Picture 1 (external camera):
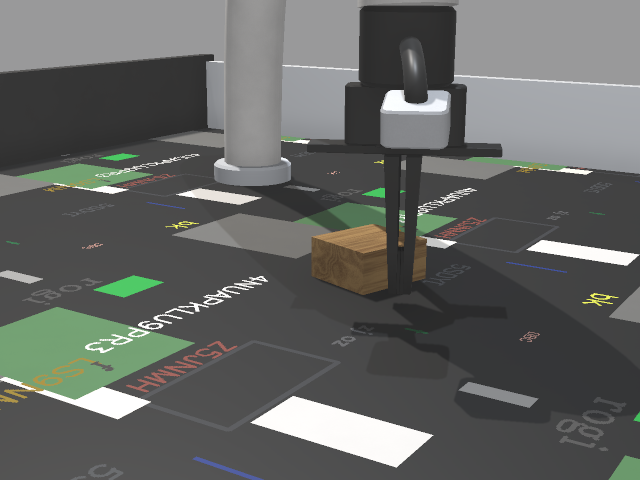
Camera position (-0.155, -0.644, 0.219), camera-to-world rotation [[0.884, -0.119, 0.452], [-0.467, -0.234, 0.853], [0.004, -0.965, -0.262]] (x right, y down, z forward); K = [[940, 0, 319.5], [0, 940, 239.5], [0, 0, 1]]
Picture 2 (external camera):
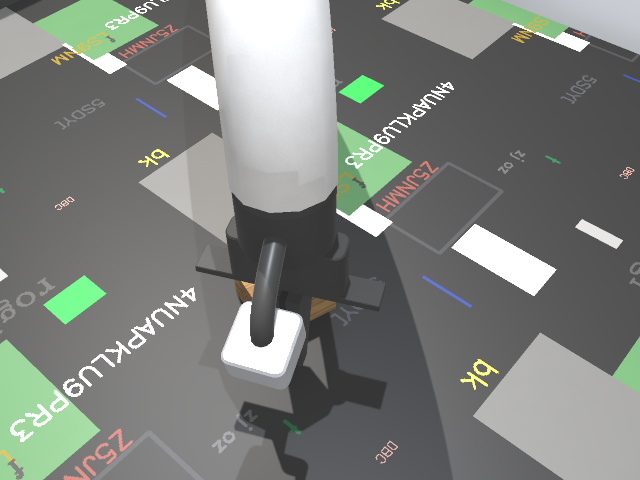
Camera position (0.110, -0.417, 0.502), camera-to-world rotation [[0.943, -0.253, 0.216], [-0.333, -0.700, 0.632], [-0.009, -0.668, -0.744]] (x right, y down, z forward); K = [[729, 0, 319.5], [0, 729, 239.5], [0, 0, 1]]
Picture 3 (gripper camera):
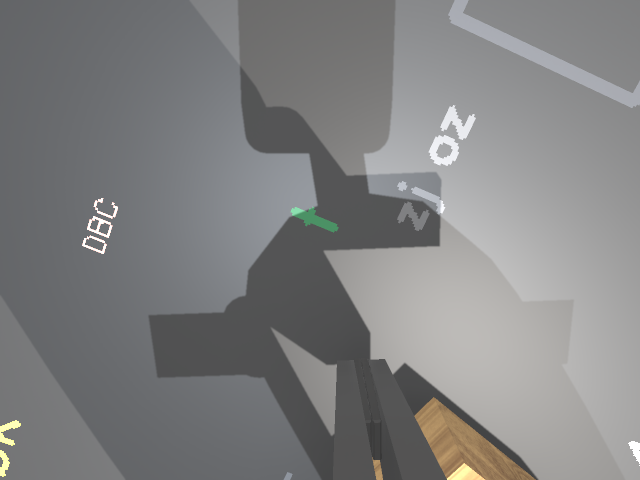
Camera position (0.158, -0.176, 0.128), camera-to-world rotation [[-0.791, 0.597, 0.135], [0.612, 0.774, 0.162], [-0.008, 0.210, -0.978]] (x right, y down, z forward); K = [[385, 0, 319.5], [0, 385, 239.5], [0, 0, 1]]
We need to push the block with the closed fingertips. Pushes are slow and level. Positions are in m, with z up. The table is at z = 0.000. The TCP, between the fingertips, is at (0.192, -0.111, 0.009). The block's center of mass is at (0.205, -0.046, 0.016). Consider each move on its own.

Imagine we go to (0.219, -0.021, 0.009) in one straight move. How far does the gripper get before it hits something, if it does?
About 0.021 m

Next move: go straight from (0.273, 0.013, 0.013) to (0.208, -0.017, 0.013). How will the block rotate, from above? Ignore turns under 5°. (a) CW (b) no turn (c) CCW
c

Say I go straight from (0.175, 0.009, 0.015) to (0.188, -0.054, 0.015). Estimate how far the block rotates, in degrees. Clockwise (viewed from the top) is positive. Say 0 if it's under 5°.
-43

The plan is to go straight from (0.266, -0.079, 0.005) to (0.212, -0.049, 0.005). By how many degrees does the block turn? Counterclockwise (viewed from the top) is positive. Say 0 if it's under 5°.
0

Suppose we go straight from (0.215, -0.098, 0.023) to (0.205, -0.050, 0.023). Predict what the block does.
It slides along with almost no turn.

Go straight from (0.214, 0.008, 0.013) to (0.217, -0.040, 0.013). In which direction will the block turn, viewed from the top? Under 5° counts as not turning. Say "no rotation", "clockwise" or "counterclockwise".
clockwise

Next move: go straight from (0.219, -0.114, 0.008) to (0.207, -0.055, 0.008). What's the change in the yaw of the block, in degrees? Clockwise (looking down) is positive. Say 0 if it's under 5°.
0

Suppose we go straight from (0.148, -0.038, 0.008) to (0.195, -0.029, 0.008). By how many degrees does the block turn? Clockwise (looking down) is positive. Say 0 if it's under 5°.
33

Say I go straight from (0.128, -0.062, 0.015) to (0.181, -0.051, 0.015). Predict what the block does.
It slides along with almost no turn.

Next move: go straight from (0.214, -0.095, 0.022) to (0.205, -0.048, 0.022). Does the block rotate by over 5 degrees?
No
